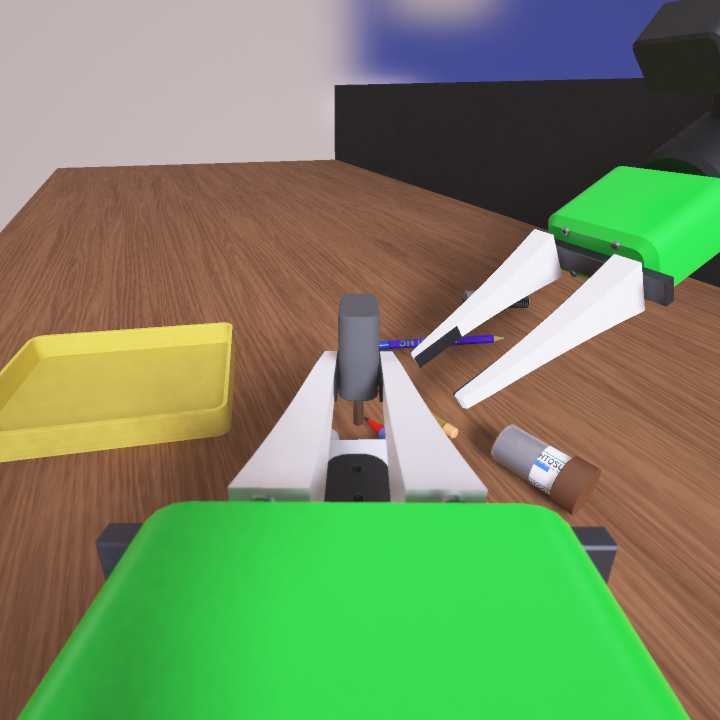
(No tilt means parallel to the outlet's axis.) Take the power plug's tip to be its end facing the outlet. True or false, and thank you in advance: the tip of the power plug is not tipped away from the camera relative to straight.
True

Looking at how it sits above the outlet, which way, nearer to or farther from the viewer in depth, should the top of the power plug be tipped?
Toward the viewer

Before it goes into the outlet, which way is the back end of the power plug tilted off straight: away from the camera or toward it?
The back end is tilted 10° away from the camera.

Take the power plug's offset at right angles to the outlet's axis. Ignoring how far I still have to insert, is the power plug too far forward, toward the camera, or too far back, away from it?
It's too far back.

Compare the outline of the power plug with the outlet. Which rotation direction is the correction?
Counterclockwise

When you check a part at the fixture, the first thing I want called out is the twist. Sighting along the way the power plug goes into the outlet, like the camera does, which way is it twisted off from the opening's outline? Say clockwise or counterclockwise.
clockwise

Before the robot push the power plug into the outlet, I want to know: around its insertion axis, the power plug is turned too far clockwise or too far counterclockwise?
Too far clockwise
